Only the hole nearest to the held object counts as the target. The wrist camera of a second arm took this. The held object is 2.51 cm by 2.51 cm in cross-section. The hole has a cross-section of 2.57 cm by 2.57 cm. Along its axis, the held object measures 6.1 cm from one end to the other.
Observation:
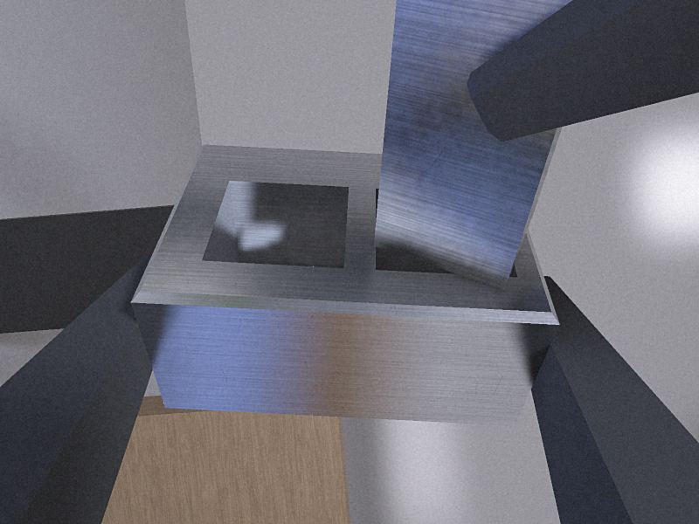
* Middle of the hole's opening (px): [440, 228]
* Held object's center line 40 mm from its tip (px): [503, 20]
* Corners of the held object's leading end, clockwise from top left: [419, 181], [533, 214], [504, 290], [373, 246]
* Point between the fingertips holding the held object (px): [461, 54]
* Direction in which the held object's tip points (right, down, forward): [-0.04, 0.74, 0.67]
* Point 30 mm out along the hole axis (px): [468, 84]
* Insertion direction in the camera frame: [-0.04, 0.74, 0.67]

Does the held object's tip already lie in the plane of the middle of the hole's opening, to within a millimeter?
Yes
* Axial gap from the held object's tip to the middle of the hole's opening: 0 mm
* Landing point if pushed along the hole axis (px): [456, 230]
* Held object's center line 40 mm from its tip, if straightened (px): [503, 20]

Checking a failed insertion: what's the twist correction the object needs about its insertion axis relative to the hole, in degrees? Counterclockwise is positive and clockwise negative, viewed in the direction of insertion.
24°

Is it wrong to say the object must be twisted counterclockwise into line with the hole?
No

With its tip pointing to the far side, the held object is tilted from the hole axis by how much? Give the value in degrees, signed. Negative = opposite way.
0

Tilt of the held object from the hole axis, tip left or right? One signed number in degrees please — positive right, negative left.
0

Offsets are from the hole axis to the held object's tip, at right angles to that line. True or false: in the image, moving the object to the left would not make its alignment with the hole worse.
True

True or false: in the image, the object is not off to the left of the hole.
True

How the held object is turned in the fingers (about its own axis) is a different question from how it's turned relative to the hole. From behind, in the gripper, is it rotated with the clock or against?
with

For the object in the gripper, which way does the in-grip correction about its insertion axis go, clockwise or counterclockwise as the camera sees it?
counterclockwise

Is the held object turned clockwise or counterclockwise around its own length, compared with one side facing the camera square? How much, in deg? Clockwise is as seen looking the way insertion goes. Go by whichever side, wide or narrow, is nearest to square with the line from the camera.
Clockwise, 10°
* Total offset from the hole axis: 3 mm
